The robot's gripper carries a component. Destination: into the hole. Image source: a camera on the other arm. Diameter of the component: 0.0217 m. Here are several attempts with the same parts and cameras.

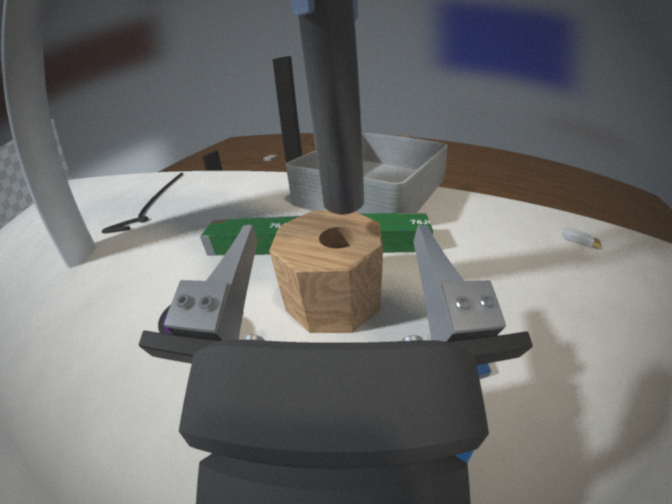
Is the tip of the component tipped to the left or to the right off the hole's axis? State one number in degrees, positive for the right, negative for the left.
1

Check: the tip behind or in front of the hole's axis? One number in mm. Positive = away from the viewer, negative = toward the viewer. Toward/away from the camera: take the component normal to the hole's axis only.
5.2

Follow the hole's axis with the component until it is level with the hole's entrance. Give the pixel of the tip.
(345, 231)

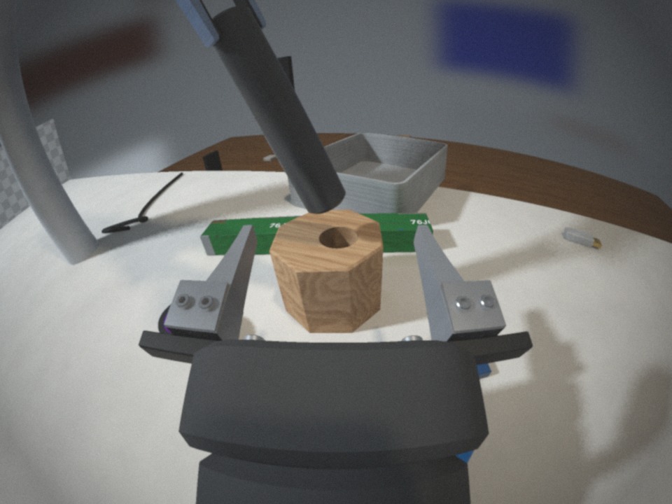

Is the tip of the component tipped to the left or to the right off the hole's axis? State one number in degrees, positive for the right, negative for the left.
21

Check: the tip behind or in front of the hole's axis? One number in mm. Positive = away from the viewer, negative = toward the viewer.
-1.1

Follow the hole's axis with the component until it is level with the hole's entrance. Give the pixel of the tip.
(331, 238)

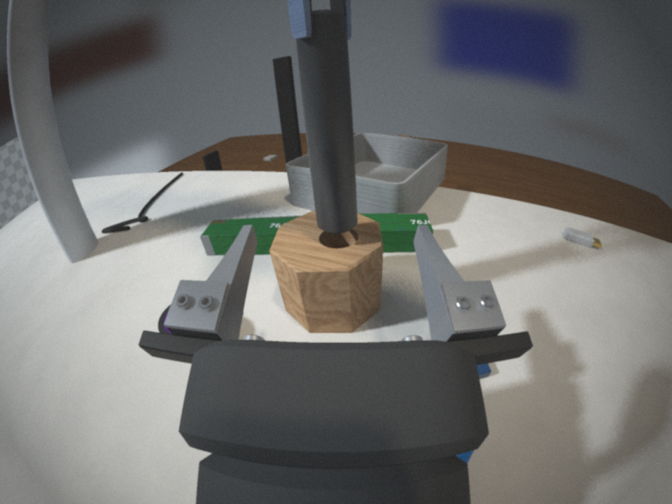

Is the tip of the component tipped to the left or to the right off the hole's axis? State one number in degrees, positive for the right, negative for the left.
0

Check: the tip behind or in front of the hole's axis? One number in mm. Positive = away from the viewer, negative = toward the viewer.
0.0

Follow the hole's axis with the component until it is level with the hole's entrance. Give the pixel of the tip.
(338, 237)

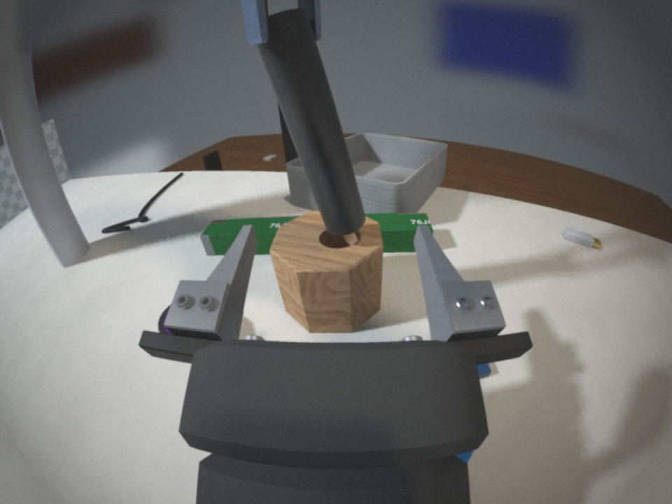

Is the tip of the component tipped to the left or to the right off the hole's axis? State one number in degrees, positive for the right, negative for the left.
11

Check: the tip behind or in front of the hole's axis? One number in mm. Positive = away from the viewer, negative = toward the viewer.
-1.6

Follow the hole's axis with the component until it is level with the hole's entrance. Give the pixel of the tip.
(347, 238)

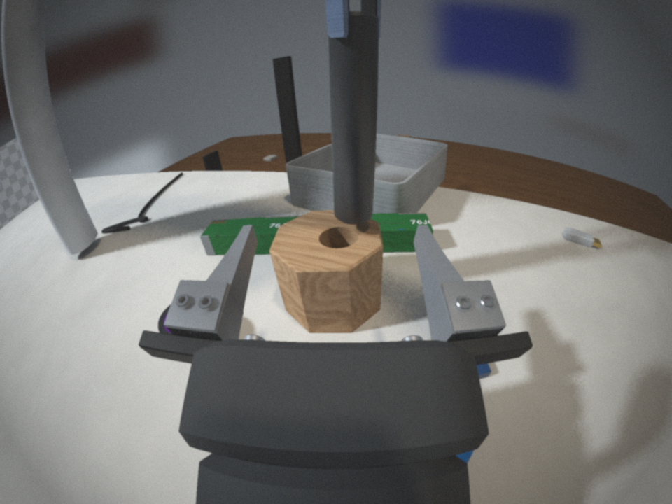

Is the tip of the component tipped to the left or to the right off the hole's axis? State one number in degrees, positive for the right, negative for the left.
-3

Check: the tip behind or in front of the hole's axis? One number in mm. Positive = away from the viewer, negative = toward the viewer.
9.4

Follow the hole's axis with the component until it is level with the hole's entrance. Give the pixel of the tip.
(353, 227)

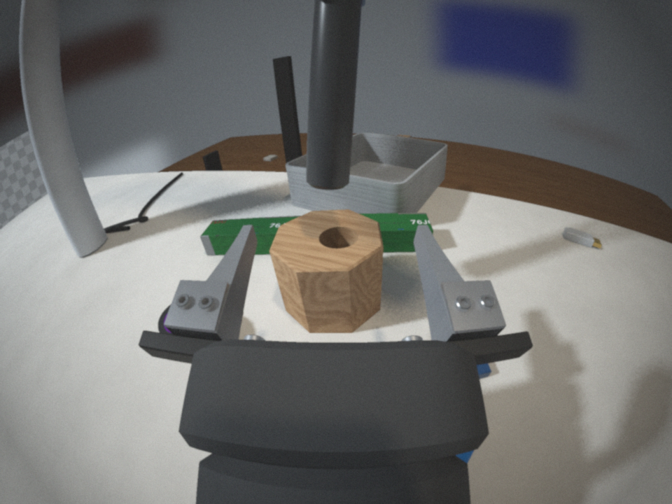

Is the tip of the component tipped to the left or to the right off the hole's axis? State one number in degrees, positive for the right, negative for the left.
-7

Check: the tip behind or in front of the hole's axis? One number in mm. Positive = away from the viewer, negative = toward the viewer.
3.1

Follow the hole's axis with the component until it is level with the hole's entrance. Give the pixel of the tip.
(332, 234)

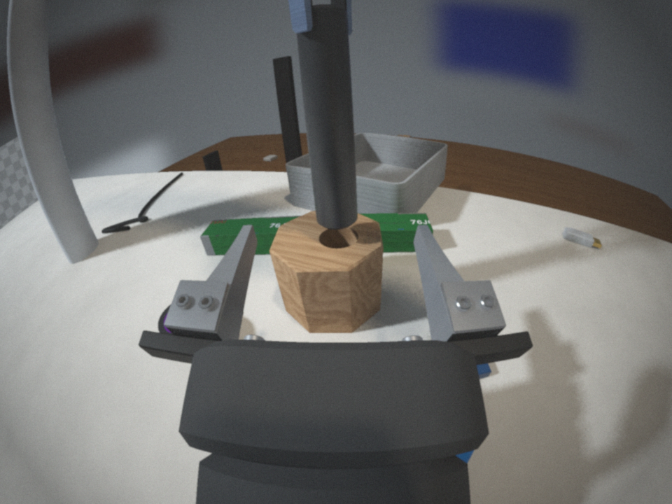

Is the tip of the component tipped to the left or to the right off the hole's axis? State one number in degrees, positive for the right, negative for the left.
0

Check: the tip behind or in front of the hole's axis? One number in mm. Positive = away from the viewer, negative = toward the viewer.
0.0

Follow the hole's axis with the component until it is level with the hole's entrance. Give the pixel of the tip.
(338, 237)

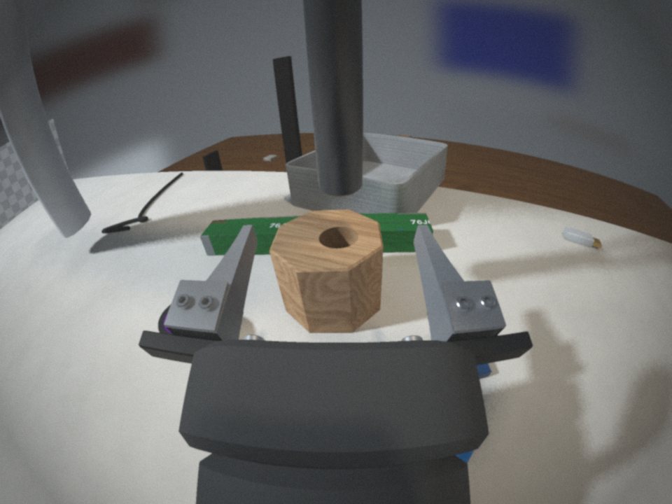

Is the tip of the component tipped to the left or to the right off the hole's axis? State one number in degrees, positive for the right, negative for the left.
-1

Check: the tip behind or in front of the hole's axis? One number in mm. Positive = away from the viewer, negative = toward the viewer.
0.8

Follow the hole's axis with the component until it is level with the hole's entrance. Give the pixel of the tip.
(343, 235)
